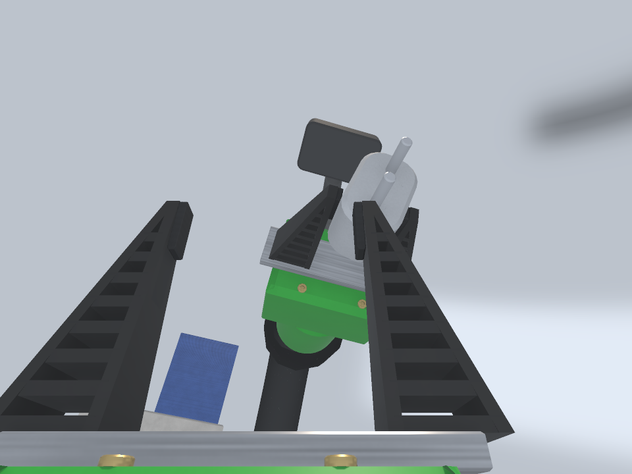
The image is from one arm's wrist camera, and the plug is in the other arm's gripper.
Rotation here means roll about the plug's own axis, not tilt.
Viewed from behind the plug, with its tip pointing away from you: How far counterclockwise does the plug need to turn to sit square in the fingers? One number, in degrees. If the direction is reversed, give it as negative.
-13.3
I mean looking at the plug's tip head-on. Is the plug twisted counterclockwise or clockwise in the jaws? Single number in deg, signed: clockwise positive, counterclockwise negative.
13.3
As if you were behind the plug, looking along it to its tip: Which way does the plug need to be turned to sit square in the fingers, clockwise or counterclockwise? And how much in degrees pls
13.3 degrees clockwise
